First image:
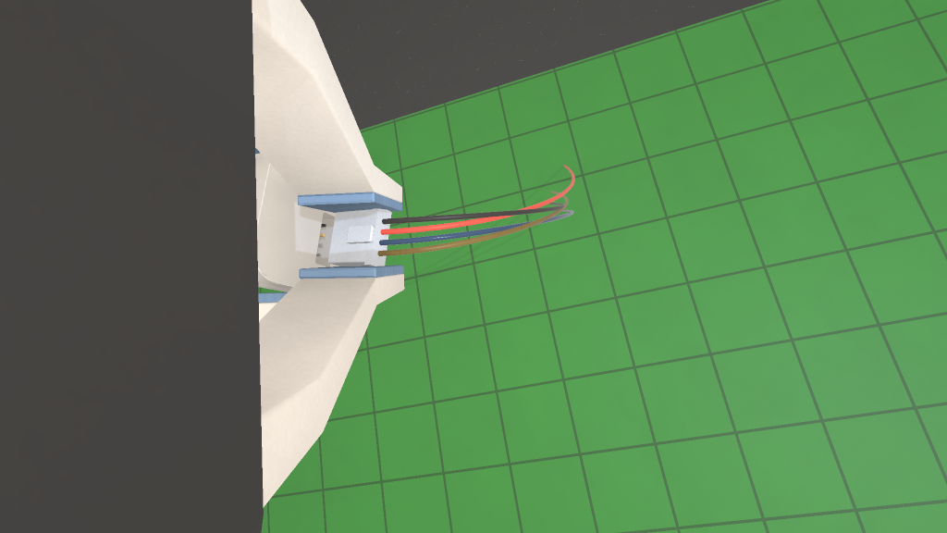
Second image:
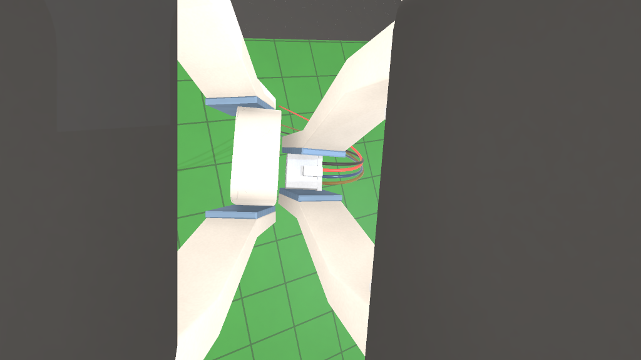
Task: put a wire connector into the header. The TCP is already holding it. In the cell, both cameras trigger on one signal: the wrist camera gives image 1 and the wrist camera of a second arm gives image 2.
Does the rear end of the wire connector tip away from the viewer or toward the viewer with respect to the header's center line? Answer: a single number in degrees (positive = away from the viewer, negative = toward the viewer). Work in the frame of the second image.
0
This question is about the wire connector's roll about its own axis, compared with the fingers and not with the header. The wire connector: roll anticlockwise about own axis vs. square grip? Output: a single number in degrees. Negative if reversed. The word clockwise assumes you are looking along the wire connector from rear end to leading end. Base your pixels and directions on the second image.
-14
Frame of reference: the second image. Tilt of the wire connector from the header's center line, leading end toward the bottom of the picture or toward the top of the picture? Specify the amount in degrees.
0°
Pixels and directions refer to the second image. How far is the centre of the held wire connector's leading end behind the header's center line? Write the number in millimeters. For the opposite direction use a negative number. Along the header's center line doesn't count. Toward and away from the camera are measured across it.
0
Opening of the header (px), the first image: (326, 239)
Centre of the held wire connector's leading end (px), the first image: (338, 239)
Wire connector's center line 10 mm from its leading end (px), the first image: (365, 238)
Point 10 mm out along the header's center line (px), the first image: (353, 238)
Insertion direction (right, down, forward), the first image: [-0.90, 0.02, 0.43]
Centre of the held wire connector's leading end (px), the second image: (285, 171)
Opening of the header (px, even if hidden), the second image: (276, 170)
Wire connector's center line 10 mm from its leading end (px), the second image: (308, 172)
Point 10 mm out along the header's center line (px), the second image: (299, 171)
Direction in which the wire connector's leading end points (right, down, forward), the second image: [-0.98, -0.06, -0.20]
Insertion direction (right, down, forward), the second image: [-0.98, -0.06, -0.20]
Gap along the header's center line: 4 mm
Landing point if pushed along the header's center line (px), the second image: (276, 170)
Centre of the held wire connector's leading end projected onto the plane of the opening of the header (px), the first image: (327, 240)
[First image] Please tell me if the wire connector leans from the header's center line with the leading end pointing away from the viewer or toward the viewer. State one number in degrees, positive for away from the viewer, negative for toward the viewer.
0
